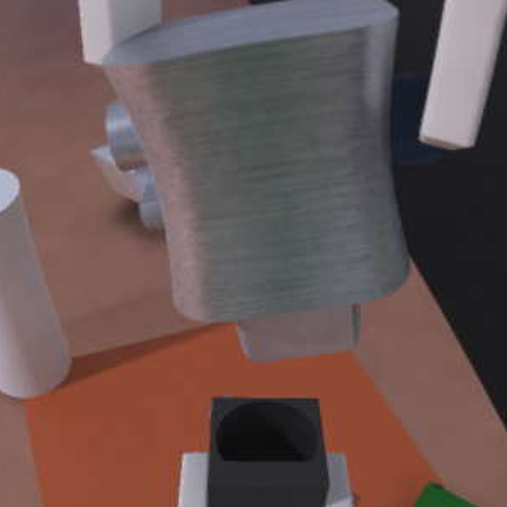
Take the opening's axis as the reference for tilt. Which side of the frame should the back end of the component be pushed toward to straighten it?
Right
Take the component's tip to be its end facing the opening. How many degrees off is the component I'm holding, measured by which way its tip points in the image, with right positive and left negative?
11°
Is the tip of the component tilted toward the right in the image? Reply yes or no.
yes
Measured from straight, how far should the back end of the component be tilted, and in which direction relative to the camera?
3°, away from the camera
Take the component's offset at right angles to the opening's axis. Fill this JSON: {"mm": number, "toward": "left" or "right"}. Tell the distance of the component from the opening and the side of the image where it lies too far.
{"mm": 4.8, "toward": "right"}
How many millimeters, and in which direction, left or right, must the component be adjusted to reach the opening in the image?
4.8 mm, left
